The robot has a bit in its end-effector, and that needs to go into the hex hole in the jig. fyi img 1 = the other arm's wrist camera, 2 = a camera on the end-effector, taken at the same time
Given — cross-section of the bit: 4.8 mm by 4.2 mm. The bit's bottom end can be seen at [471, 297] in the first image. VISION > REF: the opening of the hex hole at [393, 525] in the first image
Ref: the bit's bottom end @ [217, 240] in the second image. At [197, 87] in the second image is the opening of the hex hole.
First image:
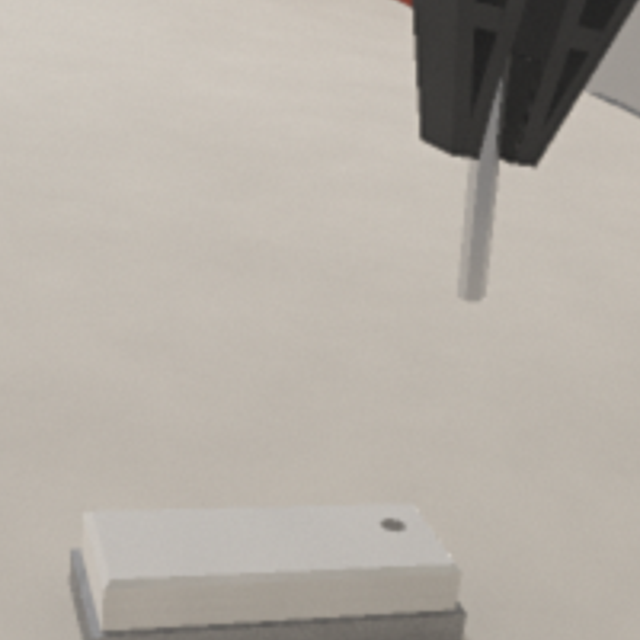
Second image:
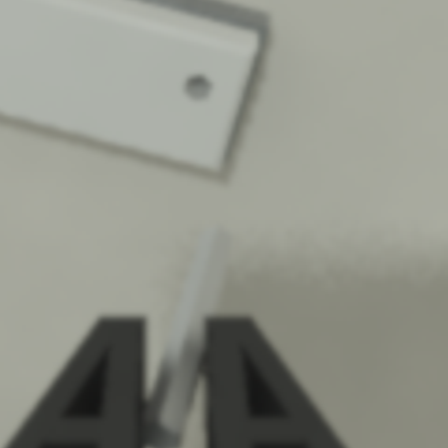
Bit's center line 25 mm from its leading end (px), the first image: [486, 143]
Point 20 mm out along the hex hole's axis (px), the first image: [410, 423]
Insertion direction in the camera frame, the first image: [-0.17, 0.87, 0.46]
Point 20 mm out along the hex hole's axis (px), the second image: [188, 140]
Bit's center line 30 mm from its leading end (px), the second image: [177, 380]
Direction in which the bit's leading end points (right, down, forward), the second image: [0.18, -0.43, 0.88]
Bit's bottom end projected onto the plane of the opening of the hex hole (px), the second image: [230, 105]
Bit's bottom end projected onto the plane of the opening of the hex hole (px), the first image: [428, 528]
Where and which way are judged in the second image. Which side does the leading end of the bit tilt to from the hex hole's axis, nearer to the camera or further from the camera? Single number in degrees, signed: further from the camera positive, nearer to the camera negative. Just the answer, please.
1
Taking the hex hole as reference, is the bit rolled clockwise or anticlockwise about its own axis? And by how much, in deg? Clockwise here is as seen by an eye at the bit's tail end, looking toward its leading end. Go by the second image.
Can't tell exactly from this view: somewhere between 8° clockwise and 26° anticlockwise. I'd look again from closer, or from another side.
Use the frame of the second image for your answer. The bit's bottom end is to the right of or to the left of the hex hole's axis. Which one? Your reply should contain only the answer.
Right
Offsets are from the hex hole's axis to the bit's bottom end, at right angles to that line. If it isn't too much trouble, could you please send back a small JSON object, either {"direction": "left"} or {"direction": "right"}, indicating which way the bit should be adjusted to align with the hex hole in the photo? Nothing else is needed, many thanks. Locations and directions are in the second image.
{"direction": "left"}
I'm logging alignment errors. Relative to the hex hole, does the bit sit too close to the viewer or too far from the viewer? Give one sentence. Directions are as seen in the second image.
It sits too far from the viewer.
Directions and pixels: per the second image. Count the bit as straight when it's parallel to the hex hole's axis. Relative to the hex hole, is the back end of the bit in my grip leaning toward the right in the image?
No
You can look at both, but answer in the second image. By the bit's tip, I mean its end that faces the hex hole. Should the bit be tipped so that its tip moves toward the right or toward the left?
Its tip should move toward the left.
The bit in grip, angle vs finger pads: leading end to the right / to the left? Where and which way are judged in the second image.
Right
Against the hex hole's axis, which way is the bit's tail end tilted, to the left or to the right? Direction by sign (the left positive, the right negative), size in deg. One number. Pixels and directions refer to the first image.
5
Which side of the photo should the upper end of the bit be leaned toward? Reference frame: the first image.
The right.
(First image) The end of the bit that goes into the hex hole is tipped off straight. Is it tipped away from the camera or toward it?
away
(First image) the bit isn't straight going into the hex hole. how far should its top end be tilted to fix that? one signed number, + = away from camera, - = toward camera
+2°
